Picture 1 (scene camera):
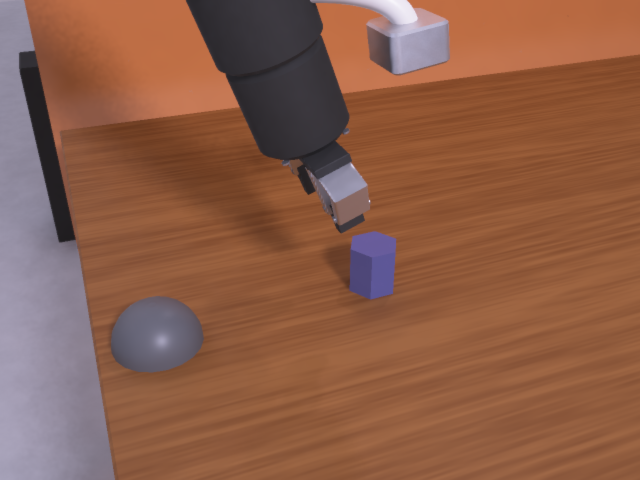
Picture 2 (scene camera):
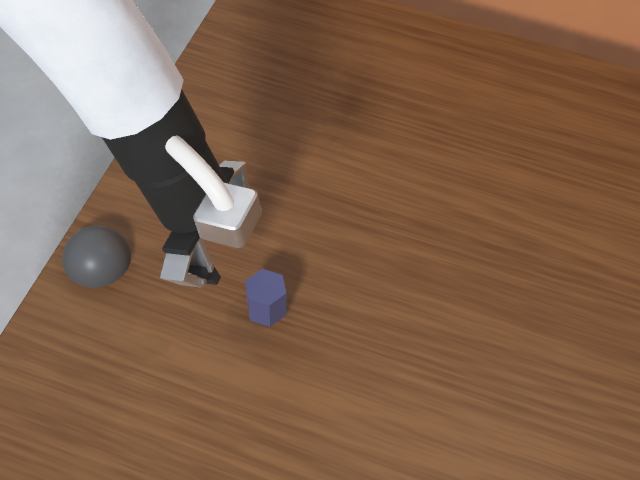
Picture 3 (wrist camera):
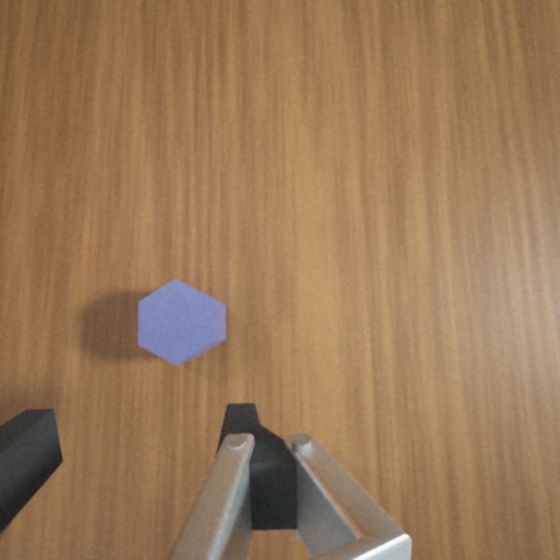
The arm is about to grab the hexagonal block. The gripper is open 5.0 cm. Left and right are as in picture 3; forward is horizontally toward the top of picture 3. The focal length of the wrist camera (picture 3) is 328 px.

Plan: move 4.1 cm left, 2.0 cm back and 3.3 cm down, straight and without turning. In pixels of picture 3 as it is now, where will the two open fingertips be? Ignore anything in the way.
[3, 464] and [134, 460]

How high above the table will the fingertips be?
4.4 cm

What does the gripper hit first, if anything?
Nothing

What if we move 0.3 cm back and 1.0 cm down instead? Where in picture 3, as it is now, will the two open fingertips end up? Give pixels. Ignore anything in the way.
[77, 437] and [232, 432]

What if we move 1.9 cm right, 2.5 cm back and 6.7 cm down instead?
[184, 446] and [287, 443]
